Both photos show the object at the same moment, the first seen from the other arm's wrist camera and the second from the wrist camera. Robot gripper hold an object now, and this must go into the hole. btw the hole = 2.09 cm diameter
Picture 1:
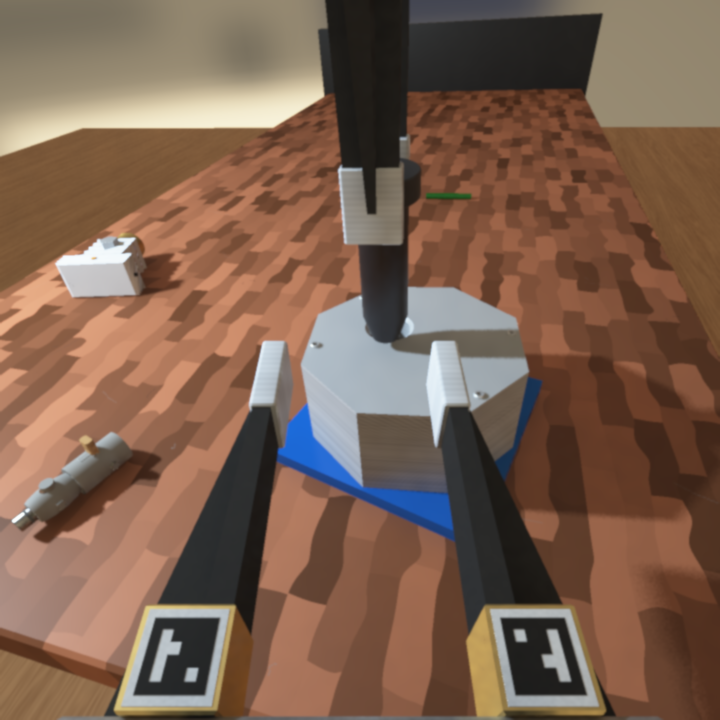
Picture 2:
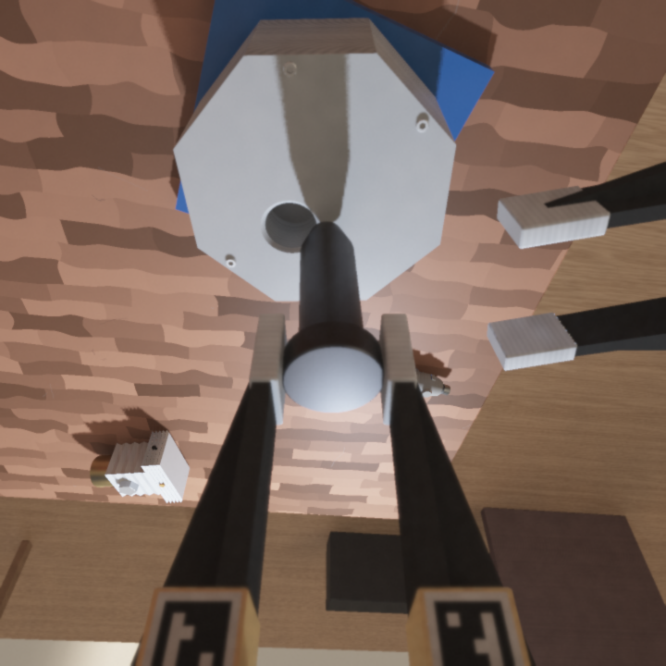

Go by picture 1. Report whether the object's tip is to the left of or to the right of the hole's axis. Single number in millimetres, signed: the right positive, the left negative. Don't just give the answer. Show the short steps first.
Tip at x=385, y=334, hole at x=389, y=326
Gap along the axis ≈ 5.3 mm
Pushed straight in, it lands at x=386, y=343
Its miss has a component of 3.5 px to the left
Scale that way ≈ 2.07 px/mm
Offset = 3.5 / 2.07 = 1.7 mm
Answer: -1.7

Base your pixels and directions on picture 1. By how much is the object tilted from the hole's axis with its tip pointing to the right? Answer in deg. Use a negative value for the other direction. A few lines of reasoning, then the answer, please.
Tip at x=385, y=334
30 mm back along its center line: x=384, y=278
If it were straight, that would be at x=384, y=277
The difference has a component of 0.0 px to the right
At about 2.36 px/mm, that's 0.0 / 2.36 = 0.0 mm
Its rear end leans asin(0.0 / 30) = 0° that way
Answer: 0

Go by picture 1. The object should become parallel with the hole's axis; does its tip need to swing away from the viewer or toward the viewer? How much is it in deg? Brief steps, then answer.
If it were straight, the object would be seen about 55° from end-on
It's seen about 52° from end-on
Its rear end leans 55 - 52 = 3° toward the viewer, so its tip points away from the viewer
Answer: Toward, 3°

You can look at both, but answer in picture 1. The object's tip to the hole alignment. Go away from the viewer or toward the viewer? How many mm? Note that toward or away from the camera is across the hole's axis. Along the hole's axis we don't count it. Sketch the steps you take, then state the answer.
Picture 1: tip at x=385, y=334, hole at x=389, y=326
Picture 2: tip at x=326, y=235, hole at x=290, y=228
Let g be the gap along the axis, d the offset away from picture 1's camera, and s the offset to the right in picture 1
s ≈ -1.7 mm
In picture 1 it looks -3.7 mm out along the axis: 0.82 g + 0.57 d = -3.7
In picture 2 it looks 14.1 mm across the axis (right is positive): -0.96 d - 0.26 s = 14.1
Solving: g = 5.4 mm, d = -14.2 mm
Answer: Away, 14.2 mm
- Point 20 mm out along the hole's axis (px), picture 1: x=388, y=291
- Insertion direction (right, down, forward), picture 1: [0.06, 0.78, 0.62]
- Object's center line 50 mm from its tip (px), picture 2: x=330, y=321
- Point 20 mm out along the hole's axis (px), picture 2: x=287, y=257
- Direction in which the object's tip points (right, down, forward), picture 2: [-0.04, -0.69, 0.72]
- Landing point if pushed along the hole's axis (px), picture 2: x=326, y=228

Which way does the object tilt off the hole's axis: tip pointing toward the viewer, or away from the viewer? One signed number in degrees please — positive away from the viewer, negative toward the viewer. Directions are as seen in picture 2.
0

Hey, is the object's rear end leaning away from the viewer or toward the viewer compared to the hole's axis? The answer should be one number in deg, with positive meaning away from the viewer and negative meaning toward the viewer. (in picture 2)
0
